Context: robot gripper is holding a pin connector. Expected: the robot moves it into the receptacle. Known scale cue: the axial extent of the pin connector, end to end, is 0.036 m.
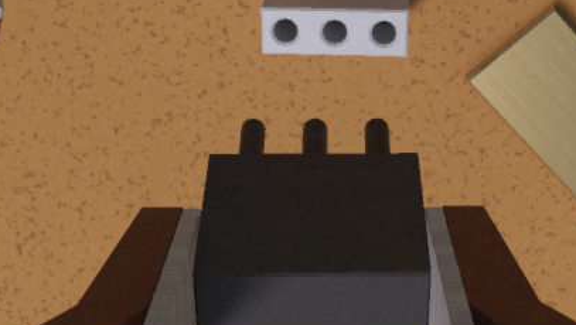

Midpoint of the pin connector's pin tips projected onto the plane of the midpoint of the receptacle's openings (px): (334, 32)

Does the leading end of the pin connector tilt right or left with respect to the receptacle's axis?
Left
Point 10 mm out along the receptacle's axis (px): (331, 50)

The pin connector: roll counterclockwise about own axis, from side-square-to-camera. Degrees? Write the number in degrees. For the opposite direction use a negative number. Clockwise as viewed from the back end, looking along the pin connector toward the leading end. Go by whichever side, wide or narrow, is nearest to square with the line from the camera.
1
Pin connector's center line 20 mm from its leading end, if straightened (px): (302, 190)
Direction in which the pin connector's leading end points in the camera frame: [-0.02, -0.53, 0.85]
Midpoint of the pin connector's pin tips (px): (315, 128)

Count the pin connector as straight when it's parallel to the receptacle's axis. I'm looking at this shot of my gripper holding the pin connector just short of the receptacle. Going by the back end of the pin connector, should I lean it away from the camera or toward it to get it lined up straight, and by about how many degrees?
Toward the camera, 11°

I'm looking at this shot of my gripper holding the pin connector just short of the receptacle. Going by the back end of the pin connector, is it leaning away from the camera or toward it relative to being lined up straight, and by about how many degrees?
Away from the camera, 11°
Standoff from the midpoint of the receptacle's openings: 4.39 cm

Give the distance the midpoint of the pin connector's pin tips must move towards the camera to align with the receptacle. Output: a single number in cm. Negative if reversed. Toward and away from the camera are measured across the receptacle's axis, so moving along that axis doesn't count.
0.00

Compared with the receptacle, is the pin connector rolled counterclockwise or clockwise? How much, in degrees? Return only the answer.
0°
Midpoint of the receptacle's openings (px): (334, 32)
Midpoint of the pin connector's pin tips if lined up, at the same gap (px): (315, 128)
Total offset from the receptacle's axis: 0.01 cm
